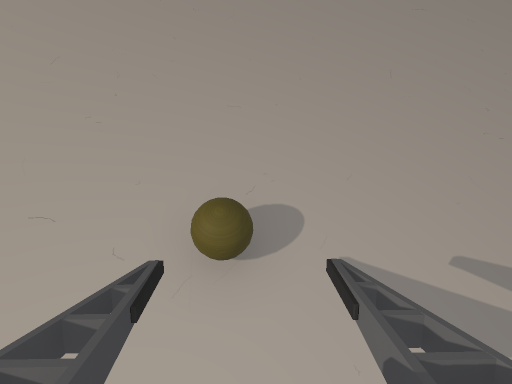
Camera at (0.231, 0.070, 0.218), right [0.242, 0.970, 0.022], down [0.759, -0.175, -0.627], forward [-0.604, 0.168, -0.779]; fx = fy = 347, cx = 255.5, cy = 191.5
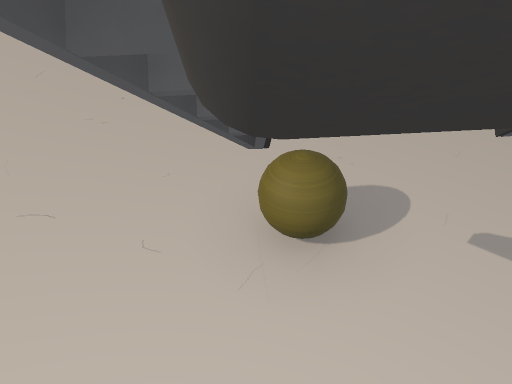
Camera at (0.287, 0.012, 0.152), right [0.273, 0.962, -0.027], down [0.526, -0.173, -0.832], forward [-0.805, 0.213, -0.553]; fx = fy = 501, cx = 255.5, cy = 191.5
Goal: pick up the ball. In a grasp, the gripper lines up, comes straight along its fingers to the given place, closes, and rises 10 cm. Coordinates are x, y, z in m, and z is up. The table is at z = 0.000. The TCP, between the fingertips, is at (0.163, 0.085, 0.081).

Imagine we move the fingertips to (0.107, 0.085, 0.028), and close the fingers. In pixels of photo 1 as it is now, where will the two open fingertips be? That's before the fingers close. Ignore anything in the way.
(172, 225) and (280, 224)

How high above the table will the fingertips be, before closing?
0.028 m

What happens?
It's held firmly, and lifts cleanly.

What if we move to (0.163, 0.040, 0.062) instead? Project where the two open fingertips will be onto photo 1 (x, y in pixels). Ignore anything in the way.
(70, 306) and (226, 304)

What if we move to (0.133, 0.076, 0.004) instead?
(167, 281) and (275, 280)

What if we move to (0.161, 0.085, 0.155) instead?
(111, 131) and (372, 132)

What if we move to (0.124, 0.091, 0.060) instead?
(175, 217) and (302, 217)

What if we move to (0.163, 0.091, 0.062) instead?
(185, 282) and (331, 280)

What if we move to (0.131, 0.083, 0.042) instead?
(168, 247) and (291, 246)

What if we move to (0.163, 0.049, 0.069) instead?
(84, 296) and (244, 294)
